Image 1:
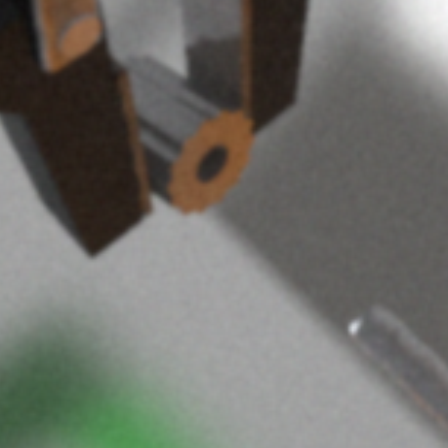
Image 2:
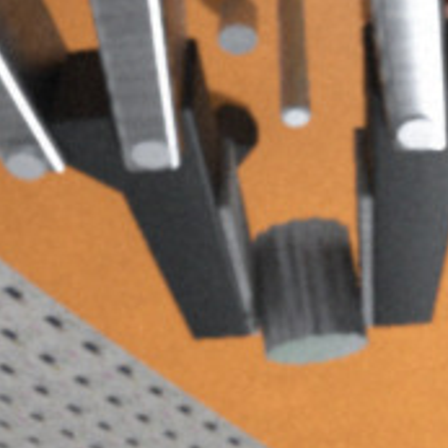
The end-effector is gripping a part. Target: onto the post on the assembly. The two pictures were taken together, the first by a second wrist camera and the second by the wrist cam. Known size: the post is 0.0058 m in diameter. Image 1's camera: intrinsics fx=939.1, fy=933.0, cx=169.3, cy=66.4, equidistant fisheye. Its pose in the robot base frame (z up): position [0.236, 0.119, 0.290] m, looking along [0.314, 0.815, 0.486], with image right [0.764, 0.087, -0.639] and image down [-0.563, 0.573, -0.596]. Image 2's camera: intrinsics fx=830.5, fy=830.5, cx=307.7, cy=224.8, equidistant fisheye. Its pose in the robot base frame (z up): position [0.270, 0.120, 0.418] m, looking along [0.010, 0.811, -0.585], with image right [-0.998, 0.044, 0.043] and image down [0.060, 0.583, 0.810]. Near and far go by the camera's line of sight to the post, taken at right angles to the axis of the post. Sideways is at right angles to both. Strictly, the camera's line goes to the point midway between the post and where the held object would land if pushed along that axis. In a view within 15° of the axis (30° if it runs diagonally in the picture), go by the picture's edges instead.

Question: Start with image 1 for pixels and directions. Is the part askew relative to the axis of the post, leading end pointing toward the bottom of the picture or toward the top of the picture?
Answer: Up
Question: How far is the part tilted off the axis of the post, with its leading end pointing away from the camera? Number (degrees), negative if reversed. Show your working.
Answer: Leading end at (212, 163)
10 mm back along its center line: (163, 131)
If it were straight, that would be at (165, 118)
The difference has a component of 5.5 px further from the camera
At about 3.18 px/mm, that's 5.5 / 3.18 = 1.7 mm
Its back end leans asin(1.7 / 10) = 10° that way, so its leading end points nearer to the camera
Final answer: -10
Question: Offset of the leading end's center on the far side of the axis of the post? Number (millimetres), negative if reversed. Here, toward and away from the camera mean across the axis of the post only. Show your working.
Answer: Image 1: leading end at (212, 163), post at (363, 317)
Image 2: leading end at (300, 238), post at (295, 118)
Let g be the gap along the axis, d the offset away from image 1's camera, and s the offset downward in image 1
s ≈ -0.9 mm
In image 1 it looks 29.2 mm out along the axis: 0.99 g - 0.17 d = 29.2
In image 2 it looks 19.6 mm out along the axis: 0.73 g + 0.66 d + 0.2 s = 19.6
Solving: g = 29.1 mm, d = -2.2 mm
Final answer: -2.2
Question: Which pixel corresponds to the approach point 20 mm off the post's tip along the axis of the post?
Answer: (258, 216)
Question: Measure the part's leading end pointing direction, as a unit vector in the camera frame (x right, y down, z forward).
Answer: [0.67, 0.41, -0.62]
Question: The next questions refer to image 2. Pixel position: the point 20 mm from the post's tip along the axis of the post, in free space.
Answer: (299, 202)
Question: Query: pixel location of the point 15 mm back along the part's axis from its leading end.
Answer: (313, 325)
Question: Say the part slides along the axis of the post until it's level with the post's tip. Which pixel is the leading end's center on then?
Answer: (294, 109)
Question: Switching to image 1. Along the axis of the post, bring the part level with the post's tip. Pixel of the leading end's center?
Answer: (365, 310)
